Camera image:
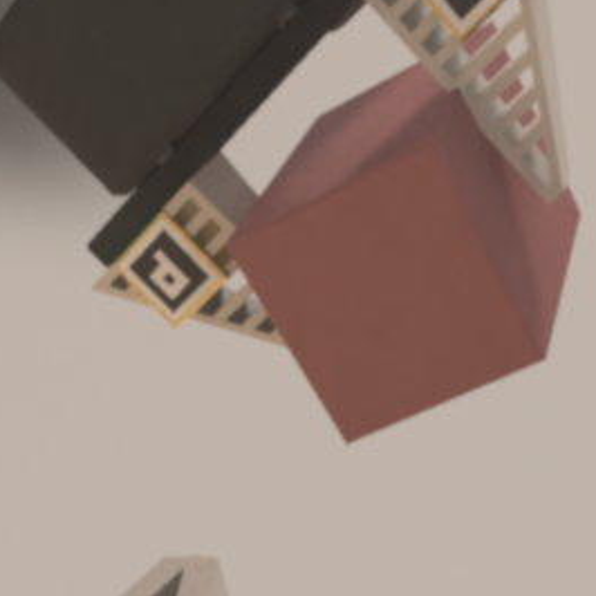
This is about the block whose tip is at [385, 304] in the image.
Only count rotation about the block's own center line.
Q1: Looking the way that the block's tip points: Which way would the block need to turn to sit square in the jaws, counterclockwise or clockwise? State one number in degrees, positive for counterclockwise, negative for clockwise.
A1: -15.8
